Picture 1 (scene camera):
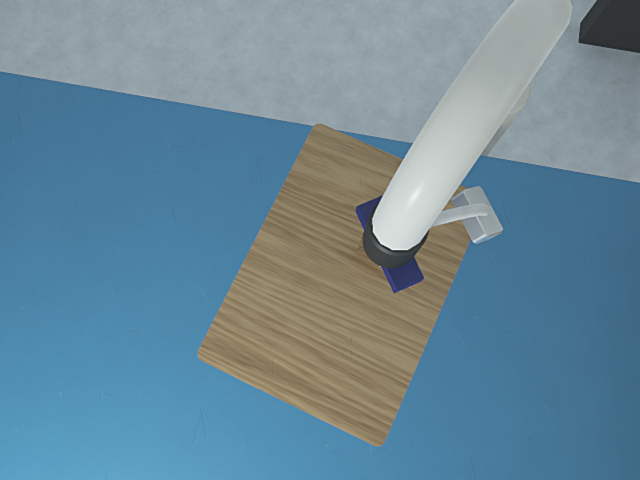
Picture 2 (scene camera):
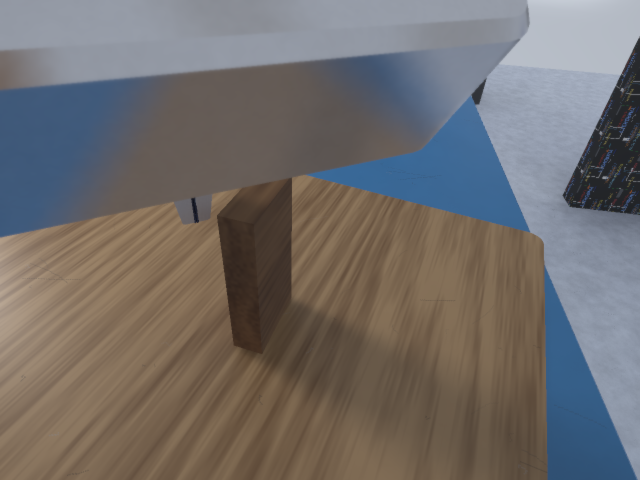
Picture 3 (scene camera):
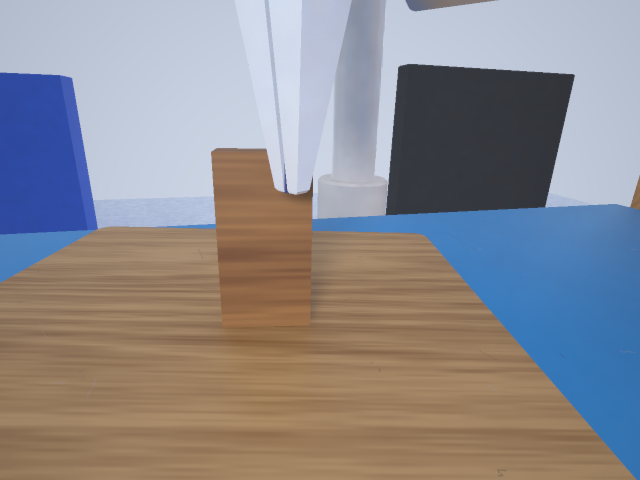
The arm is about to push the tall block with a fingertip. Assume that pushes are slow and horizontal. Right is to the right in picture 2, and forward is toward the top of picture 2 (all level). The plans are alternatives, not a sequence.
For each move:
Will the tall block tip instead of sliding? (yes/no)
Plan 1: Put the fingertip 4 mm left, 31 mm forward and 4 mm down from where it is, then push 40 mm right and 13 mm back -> yes
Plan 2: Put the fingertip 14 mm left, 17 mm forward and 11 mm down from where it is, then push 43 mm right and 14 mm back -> yes
